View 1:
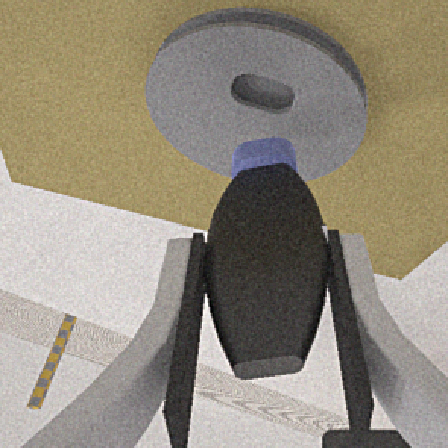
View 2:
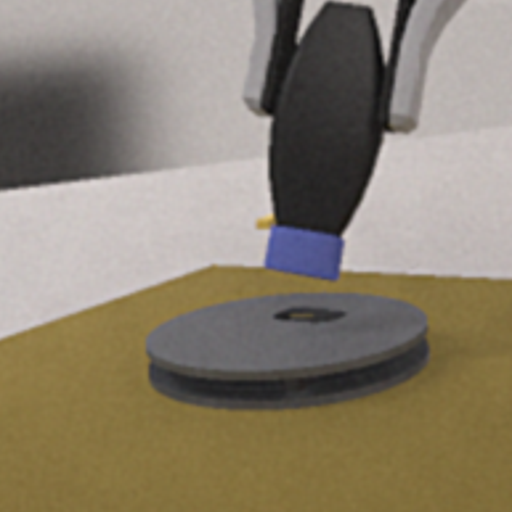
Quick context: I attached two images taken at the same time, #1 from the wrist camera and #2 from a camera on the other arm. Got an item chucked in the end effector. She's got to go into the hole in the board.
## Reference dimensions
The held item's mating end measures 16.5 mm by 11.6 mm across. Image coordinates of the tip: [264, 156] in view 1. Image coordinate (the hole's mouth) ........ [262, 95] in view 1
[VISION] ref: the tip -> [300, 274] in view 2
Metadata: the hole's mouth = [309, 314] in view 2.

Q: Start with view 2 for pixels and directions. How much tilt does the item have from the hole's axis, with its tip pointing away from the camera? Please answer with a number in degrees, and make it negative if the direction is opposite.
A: -15.0

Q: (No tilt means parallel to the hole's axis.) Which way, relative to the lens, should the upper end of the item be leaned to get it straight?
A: Toward the lens
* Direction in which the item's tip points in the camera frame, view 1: [-0.04, -0.55, 0.84]

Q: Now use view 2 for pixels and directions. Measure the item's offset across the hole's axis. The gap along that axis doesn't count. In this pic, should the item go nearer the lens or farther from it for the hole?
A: Farther

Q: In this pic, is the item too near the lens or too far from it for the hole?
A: Too near
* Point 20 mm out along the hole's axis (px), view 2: [302, 228]
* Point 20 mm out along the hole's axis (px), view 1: [248, 153]

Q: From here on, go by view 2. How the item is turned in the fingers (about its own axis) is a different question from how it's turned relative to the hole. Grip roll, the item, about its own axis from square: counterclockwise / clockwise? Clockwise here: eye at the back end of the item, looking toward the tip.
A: Counterclockwise
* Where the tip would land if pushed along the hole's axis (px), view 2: [305, 327]
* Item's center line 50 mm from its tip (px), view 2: [340, 56]
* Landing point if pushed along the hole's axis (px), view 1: [271, 124]

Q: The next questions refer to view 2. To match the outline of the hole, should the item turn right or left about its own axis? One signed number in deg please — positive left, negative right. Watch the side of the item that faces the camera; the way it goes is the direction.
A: +25.5
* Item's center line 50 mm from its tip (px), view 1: [267, 307]

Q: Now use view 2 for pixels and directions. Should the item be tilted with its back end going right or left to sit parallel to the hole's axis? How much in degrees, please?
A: Left, 15.0°

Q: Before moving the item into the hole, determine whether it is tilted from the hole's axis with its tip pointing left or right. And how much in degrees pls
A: Left, 15.0°
